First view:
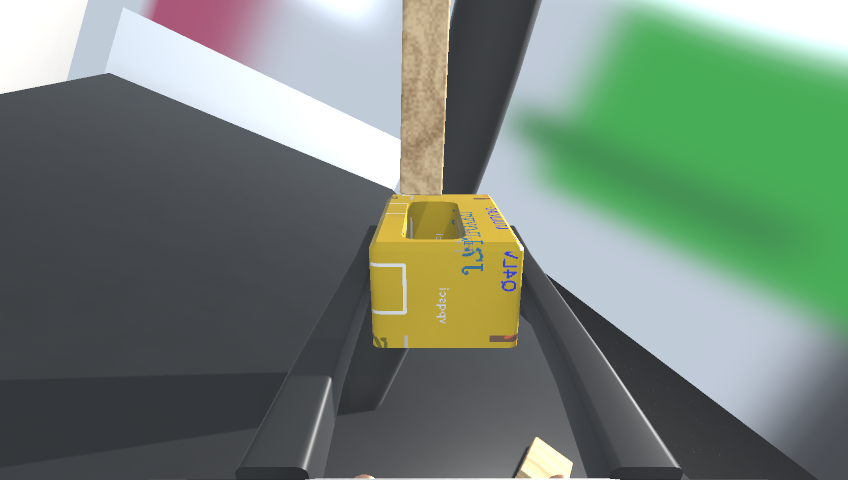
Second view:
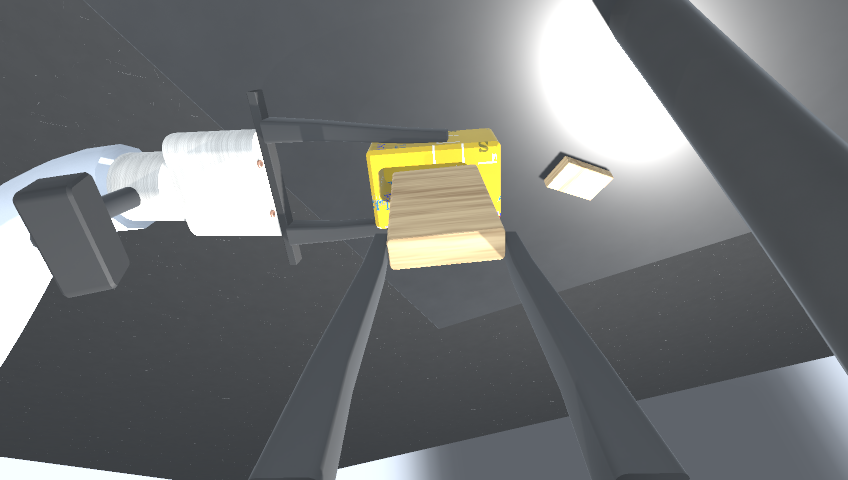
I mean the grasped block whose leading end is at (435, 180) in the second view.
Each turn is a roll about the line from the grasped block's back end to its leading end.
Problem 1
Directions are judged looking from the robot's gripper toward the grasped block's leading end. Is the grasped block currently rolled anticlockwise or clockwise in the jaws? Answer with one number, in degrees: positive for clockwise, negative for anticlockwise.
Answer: -4

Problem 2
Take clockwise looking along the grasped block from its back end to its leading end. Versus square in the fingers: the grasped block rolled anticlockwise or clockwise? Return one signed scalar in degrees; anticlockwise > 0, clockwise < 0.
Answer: 4

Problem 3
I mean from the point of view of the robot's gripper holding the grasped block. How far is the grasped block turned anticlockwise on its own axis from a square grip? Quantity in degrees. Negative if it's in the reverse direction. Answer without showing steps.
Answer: 4
